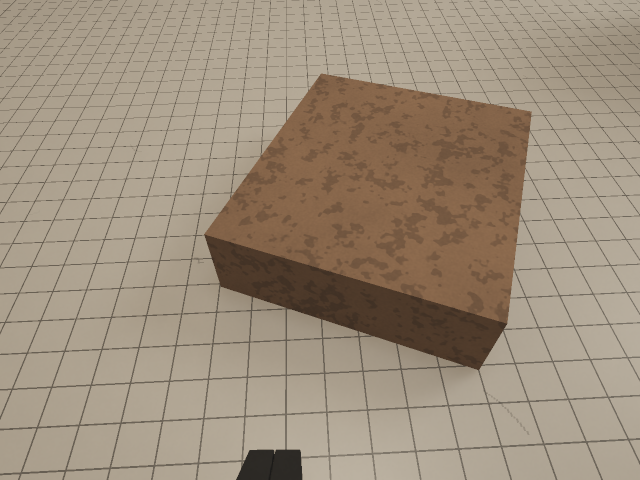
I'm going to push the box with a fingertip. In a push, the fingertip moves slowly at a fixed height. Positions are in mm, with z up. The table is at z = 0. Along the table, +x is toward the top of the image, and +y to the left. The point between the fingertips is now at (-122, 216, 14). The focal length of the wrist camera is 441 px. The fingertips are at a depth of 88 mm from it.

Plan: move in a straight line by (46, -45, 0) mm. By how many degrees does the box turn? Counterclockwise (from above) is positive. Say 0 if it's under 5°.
16
